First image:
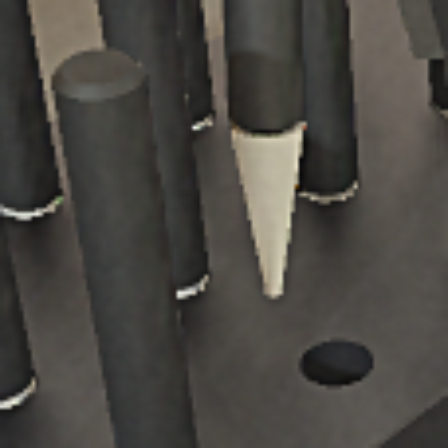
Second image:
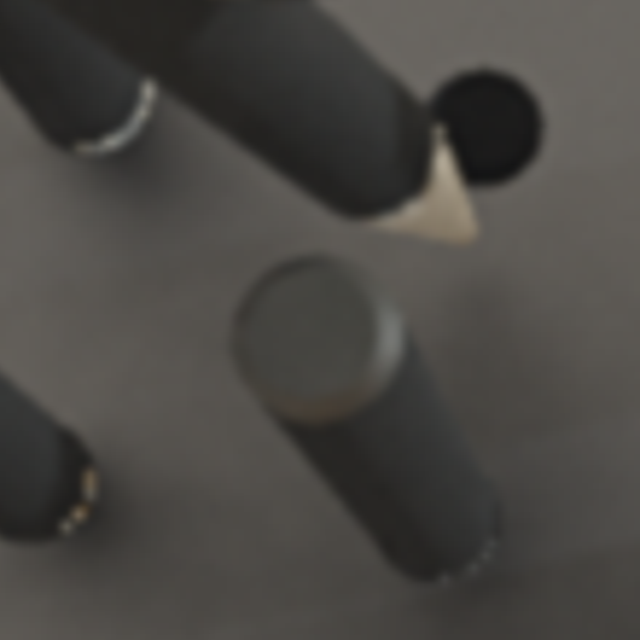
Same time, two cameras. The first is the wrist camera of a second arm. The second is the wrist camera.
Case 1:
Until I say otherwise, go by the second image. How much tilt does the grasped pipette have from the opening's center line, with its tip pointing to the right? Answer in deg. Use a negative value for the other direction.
9
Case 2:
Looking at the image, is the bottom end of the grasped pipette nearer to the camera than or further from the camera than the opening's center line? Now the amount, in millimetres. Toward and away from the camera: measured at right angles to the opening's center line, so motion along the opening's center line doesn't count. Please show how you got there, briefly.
The second image: tip at (464, 231), opening at (481, 128)
The first image: tip at (273, 292), opening at (336, 363)
Let g be the gap along the axis, d the offset away from the second image's camera, and s the offset to the right in the second image
s ≈ -3.5 mm
In the second image it looks -6.2 mm out along the axis: 0.32 g + 0.95 d + 0.02 s = -6.2
In the first image it looks 9.1 mm out along the axis: 0.78 g - 0.22 d - 0.58 s = 9.1
Solving: g = 6.6 mm, d = -8.7 mm
Answer: 8.7 mm nearer
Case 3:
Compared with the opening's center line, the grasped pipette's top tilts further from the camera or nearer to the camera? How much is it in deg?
1 degree nearer
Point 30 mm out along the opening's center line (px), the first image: (321, 154)
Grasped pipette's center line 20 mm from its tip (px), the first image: (267, 140)
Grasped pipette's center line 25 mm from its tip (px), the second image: (359, 142)
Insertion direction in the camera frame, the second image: [0.00, 0.19, 0.98]
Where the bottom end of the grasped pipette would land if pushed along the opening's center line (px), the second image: (474, 256)
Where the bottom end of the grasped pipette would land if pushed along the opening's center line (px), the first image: (277, 335)
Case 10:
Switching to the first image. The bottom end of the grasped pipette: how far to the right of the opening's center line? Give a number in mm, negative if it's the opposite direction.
-6.8
